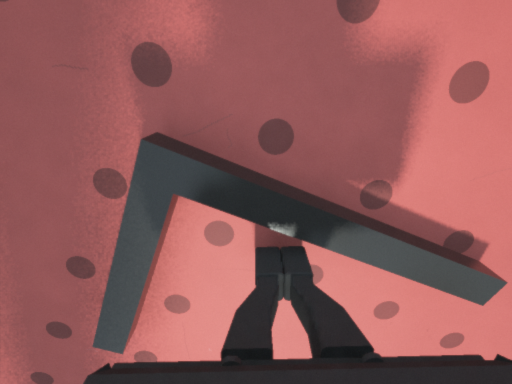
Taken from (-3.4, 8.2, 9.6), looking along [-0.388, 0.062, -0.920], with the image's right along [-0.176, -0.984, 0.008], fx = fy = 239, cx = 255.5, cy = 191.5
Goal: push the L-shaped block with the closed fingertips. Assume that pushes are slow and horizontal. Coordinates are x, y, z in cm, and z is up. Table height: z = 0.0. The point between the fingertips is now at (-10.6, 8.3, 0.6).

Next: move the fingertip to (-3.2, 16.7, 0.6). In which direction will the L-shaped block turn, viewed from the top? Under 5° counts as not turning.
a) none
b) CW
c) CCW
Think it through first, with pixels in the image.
The push goes from (279, 259) to (23, 129).
In the image, it goes mostly left.
The center of mass is at (255, 244).
The push's line passes through the center of mass.
Pushing left, through the center of mass, slides it with almost no turn.
Answer: a
